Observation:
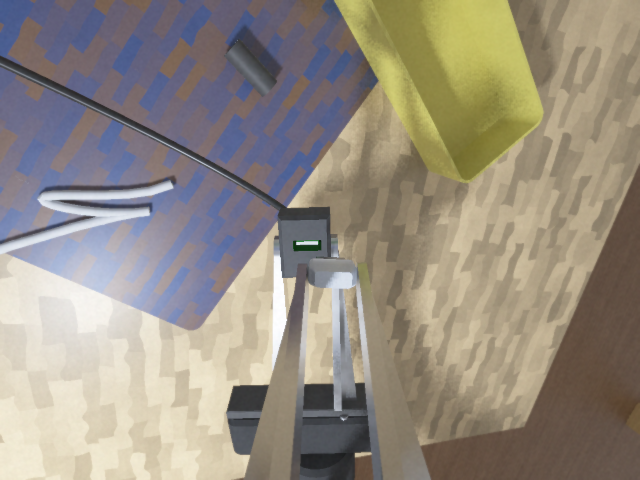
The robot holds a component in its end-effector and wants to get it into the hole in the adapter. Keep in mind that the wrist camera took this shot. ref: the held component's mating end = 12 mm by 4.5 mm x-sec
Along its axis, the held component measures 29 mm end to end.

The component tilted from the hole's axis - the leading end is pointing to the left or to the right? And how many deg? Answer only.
Left, 1°

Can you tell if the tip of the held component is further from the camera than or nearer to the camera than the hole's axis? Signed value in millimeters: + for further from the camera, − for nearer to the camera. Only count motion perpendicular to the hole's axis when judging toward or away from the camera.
+3.0

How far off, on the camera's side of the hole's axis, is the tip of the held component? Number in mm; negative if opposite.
-3.0

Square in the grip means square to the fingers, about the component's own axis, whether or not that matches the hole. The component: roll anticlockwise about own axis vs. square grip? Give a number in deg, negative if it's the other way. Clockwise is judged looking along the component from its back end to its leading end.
-4

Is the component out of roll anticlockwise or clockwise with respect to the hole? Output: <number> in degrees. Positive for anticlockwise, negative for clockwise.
-4

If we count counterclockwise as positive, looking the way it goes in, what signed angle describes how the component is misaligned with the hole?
-4°

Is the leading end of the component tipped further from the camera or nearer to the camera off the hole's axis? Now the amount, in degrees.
Further, 10°

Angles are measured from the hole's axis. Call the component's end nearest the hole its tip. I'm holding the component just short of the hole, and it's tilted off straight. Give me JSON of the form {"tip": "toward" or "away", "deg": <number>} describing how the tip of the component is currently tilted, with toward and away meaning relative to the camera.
{"tip": "away", "deg": 10}
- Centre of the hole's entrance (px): (307, 245)
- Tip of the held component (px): (330, 262)
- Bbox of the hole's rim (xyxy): [292, 239, 321, 251]
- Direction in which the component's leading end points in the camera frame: [-0.02, -0.19, 0.98]
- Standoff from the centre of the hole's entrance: 11.1 mm
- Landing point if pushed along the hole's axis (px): (329, 252)
